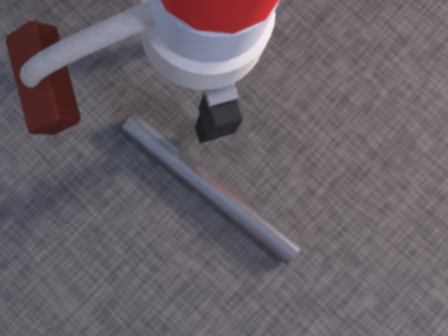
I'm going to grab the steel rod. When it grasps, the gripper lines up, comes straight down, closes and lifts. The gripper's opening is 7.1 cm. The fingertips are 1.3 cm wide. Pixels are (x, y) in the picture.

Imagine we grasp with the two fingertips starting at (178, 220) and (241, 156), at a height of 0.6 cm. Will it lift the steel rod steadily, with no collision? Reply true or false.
true
